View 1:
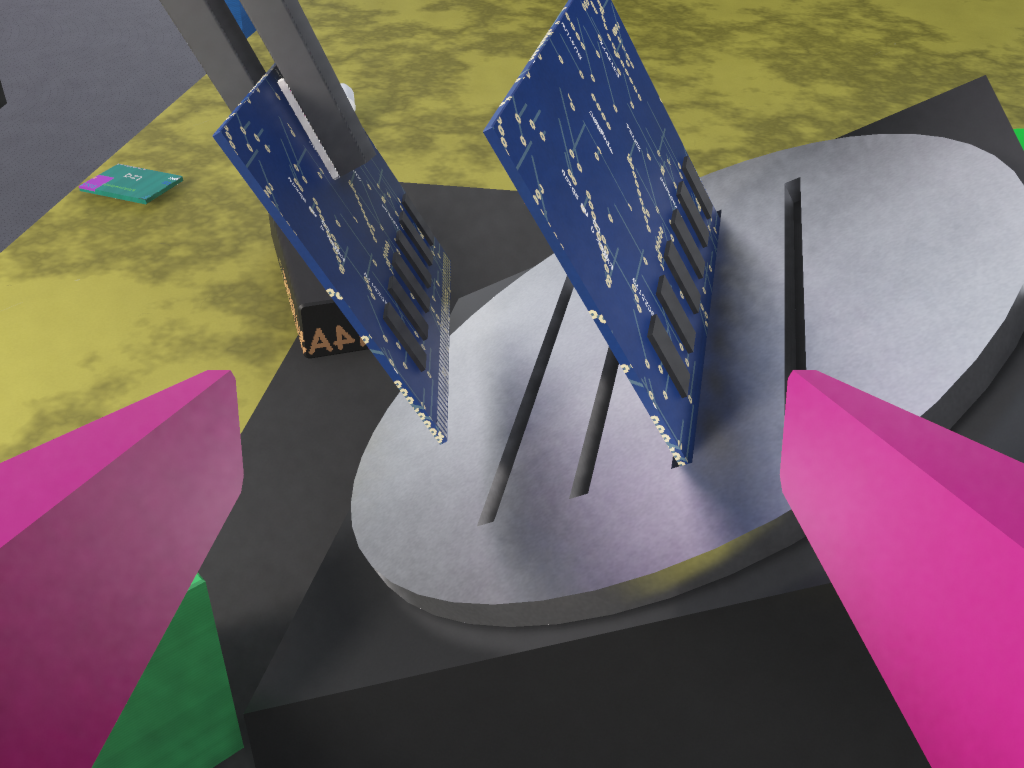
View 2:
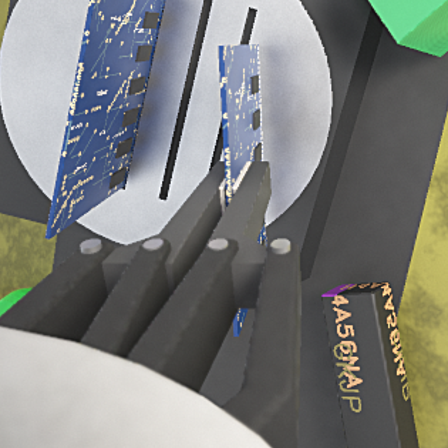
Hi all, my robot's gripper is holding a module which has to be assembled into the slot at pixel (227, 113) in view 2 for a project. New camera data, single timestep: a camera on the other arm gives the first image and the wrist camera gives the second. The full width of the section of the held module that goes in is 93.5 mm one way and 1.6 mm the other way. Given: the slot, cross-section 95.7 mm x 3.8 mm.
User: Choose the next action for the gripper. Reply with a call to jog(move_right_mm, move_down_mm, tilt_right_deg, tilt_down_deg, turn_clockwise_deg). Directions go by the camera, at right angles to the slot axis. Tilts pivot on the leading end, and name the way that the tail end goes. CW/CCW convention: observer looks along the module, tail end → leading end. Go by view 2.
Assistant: jog(-16.3, -16.0, 0, 1, 17)
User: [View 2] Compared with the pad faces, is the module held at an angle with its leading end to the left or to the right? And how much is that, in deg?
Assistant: Left, 3°
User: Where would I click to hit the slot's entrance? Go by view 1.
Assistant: [537, 375]
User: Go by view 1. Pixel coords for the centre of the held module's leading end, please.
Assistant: [447, 337]
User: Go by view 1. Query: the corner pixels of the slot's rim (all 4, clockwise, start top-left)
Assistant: [567, 273], [580, 268], [494, 520], [477, 525]
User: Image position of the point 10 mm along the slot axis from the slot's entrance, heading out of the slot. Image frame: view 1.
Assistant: [514, 339]
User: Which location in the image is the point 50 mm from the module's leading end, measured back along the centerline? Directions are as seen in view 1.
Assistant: [319, 153]
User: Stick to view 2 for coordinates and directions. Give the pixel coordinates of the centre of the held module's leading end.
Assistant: [261, 153]
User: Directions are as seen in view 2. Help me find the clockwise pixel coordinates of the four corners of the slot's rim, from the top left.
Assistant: [248, 7], [257, 10], [207, 210], [199, 208]
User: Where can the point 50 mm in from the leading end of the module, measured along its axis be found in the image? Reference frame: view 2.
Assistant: [239, 183]
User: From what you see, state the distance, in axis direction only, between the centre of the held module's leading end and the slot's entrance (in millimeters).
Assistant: 11.8 mm
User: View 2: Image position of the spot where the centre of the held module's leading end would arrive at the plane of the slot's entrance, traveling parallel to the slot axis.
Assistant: [265, 147]
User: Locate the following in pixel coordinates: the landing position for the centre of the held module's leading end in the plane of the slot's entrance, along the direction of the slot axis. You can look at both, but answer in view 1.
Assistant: [473, 376]
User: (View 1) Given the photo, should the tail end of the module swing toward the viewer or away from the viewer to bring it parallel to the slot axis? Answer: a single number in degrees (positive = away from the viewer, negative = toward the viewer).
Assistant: 1
